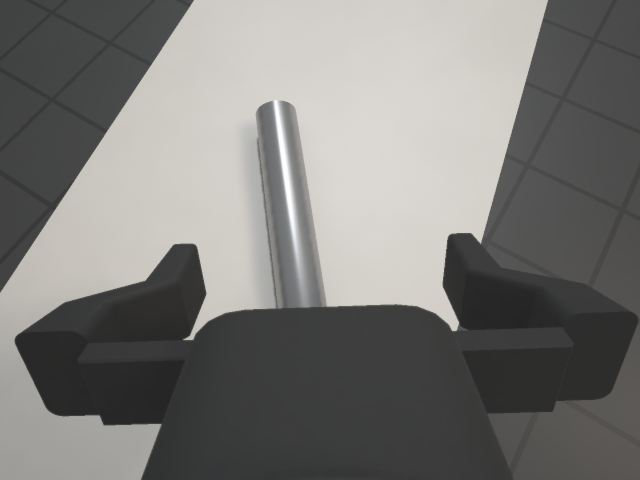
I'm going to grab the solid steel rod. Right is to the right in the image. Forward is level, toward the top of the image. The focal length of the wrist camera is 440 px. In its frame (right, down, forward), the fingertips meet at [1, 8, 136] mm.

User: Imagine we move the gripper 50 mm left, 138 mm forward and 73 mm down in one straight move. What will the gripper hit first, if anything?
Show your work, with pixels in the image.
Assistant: Path of the gripper's tip: [322, 266] to [239, 81]
Height above the table: 76 mm to 3 mm
After 153 mm, a finger hits the table at [169, 108].
Answer: The table

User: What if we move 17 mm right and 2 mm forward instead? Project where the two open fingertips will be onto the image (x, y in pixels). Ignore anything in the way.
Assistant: [257, 265] and [500, 256]

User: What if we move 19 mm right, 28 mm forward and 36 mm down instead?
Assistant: [278, 230] and [463, 223]

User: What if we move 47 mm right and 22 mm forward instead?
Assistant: [351, 204] and [583, 195]

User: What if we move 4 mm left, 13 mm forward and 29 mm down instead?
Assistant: [215, 262] and [411, 254]
